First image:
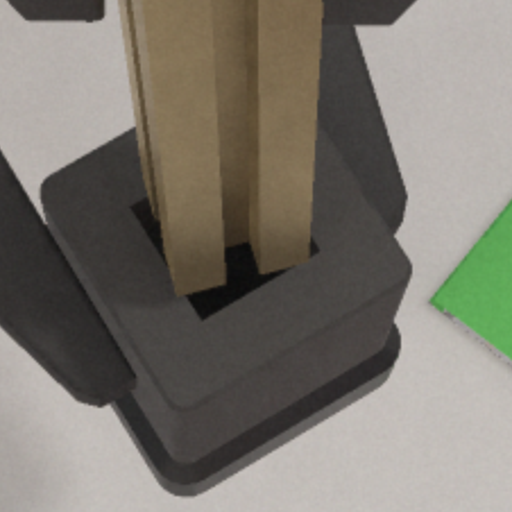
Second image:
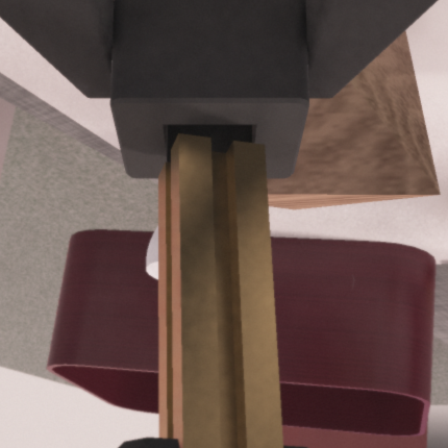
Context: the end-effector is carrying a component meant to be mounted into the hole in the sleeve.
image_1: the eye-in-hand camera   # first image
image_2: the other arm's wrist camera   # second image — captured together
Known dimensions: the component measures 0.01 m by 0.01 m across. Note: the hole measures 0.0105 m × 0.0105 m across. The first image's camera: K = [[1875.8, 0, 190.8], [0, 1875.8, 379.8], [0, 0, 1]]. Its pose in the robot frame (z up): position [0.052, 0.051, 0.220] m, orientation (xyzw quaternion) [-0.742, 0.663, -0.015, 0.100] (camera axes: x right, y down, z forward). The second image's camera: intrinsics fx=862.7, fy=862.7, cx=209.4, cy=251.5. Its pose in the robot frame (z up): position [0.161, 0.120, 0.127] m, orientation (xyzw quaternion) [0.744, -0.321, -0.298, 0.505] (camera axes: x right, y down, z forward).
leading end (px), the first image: (224, 219)
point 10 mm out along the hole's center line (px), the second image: (209, 225)
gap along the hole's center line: 2 mm
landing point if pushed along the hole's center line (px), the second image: (209, 144)

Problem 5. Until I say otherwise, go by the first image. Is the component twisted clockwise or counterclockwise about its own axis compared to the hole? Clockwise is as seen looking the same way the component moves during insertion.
clockwise

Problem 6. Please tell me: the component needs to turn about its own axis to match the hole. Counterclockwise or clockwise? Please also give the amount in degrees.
16 degrees counterclockwise
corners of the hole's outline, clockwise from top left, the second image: (162, 124), (256, 124), (252, 162), (167, 162)
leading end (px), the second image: (209, 161)

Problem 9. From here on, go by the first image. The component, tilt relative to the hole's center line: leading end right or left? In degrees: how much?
2 degrees right
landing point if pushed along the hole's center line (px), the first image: (224, 228)
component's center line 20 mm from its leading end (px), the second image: (214, 324)
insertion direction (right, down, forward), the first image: [0.00, 0.23, 0.97]
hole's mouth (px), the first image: (224, 228)
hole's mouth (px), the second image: (209, 144)

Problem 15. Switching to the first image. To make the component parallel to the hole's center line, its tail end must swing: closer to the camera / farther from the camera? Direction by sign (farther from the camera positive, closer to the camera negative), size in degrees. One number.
-6
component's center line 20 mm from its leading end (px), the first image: (218, 91)
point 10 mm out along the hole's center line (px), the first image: (226, 185)
